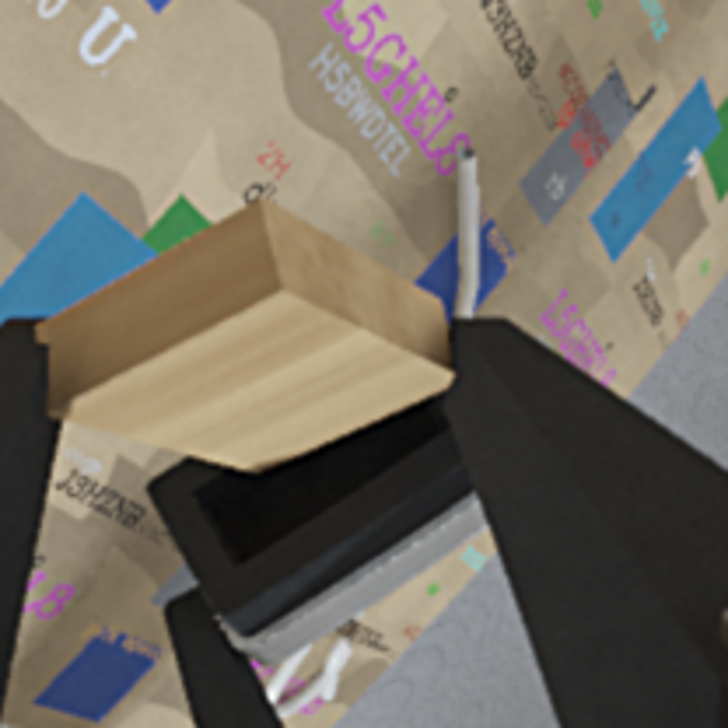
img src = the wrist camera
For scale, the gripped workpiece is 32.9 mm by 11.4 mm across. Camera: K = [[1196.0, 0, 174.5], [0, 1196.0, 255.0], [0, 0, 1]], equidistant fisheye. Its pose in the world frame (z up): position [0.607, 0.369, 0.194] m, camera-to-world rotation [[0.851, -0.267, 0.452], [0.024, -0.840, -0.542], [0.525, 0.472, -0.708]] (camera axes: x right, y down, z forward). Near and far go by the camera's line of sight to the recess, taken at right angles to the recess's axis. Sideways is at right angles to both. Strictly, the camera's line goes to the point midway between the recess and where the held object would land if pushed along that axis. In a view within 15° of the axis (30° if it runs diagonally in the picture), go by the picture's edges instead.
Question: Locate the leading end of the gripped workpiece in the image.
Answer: [347, 389]
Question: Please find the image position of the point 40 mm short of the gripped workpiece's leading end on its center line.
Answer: [158, 314]
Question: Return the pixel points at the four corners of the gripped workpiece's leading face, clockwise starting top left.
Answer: [241, 397], [441, 300], [465, 379], [257, 472]
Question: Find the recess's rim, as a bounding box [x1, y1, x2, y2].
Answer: [190, 356, 452, 568]
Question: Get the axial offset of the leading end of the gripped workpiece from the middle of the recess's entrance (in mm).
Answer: 7 mm
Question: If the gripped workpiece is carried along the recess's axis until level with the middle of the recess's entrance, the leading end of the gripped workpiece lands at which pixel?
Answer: [358, 412]
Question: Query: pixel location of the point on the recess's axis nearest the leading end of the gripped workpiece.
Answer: [307, 440]
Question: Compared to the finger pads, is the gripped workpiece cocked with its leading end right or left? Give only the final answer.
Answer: Right
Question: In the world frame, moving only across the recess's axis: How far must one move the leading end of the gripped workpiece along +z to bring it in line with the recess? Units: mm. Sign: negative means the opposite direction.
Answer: 1
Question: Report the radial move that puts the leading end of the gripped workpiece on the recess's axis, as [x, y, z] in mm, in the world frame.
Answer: [-7.3, -4.5, 1.5]
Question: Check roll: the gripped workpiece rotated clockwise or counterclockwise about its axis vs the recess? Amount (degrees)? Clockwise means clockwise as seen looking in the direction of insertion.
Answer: Clockwise, 19.9°
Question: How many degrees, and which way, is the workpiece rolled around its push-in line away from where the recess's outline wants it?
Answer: 19.9° clockwise.
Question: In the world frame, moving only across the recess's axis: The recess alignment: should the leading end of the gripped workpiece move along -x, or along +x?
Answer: -x
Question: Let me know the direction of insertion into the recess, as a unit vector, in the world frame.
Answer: [0.50, -0.85, -0.15]
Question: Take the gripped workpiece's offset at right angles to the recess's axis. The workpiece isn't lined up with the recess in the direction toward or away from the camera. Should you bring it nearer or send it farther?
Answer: Nearer
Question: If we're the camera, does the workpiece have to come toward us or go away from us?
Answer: toward us
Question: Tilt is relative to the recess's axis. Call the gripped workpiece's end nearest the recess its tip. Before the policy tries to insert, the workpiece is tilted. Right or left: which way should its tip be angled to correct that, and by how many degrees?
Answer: Left, 21.6 degrees
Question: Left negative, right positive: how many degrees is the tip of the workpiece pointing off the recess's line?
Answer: 21.6°
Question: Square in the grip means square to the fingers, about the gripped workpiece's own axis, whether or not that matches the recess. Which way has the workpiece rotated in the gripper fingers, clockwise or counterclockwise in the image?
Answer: Counterclockwise
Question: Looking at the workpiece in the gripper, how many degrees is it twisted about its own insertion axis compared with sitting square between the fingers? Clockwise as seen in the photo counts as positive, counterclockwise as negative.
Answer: -13.8°
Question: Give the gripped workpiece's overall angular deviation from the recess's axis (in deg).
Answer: 21.6°
